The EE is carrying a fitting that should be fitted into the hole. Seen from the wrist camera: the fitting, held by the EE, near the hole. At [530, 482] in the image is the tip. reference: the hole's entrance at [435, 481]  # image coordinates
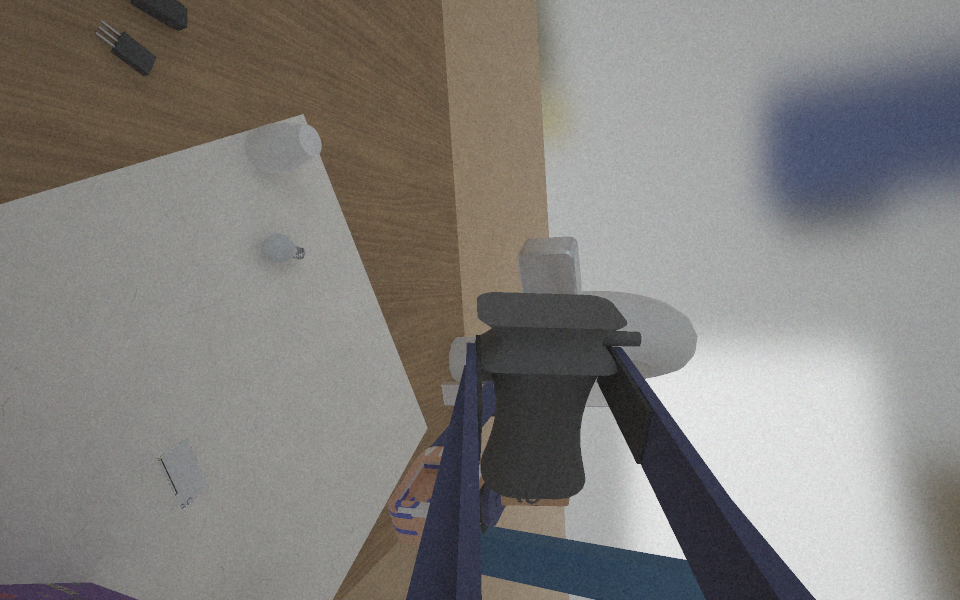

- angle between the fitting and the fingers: 90 degrees
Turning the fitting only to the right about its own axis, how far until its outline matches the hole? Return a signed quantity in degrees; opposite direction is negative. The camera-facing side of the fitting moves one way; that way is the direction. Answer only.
-19
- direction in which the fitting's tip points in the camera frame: [-0.04, 0.93, 0.36]
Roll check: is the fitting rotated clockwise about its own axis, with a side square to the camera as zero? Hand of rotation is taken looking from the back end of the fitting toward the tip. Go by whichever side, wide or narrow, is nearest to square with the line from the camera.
no
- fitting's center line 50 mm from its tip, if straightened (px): [505, 350]
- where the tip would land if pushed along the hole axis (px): [533, 498]
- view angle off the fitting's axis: 47 degrees
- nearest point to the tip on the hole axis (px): [431, 466]
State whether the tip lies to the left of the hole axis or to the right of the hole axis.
right
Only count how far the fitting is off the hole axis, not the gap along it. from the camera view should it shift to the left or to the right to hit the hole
to the left
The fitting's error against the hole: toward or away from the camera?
Toward
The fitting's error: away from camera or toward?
Toward the camera.
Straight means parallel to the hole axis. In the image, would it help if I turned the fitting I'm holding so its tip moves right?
Yes
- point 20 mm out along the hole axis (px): [424, 437]
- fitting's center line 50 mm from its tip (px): [544, 353]
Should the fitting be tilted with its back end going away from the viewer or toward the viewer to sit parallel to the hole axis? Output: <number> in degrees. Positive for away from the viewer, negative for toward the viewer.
+6
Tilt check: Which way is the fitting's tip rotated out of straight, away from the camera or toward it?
The tip is rotated 6° away from the camera.
